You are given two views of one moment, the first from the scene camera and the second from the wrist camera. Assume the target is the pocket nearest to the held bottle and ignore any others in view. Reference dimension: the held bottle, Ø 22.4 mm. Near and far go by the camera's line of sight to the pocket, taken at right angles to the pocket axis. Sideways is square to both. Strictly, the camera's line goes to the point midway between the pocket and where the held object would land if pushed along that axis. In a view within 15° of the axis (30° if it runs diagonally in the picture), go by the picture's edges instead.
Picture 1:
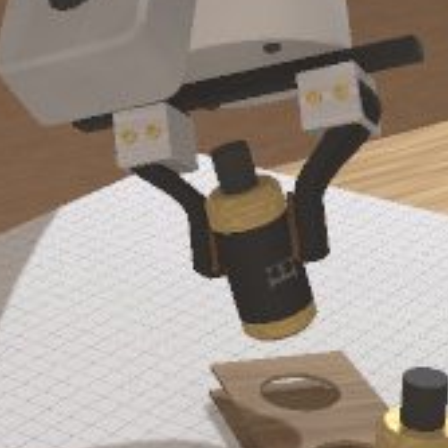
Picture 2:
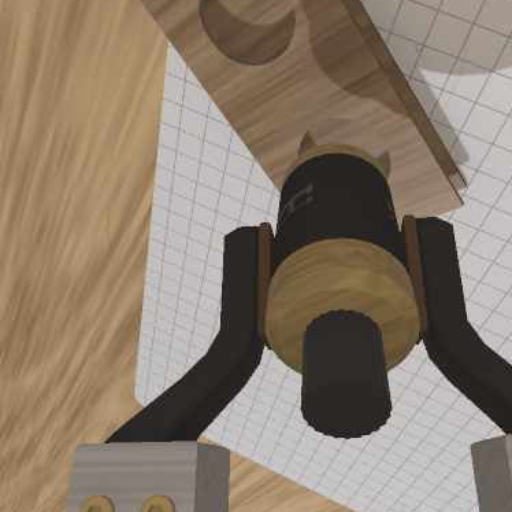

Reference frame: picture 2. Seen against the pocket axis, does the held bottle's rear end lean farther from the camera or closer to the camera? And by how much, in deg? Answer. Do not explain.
closer, 11°

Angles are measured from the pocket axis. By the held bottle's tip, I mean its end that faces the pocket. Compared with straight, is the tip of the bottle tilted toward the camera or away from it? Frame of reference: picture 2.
The tip is tilted 11° away from the camera.

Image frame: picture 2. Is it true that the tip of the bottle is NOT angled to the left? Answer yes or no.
no

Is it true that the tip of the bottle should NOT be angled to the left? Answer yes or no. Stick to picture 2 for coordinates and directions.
yes

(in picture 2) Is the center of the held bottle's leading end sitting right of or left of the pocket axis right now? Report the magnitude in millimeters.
right, 1.0 mm

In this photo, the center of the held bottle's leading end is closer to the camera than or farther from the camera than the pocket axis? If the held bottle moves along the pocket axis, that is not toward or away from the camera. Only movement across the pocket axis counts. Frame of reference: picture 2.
closer
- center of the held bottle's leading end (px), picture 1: (282, 326)
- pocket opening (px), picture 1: (300, 391)
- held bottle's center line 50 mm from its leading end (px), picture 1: (235, 170)
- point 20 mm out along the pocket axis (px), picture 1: (303, 331)
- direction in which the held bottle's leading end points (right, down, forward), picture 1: [0.30, 0.90, 0.32]
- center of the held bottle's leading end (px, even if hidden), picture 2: (334, 187)
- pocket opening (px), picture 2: (343, 161)
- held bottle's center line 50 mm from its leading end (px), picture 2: (344, 368)
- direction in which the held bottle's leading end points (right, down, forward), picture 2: [0.04, -0.51, 0.86]
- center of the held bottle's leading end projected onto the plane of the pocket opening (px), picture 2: (361, 136)
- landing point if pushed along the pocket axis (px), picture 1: (278, 400)
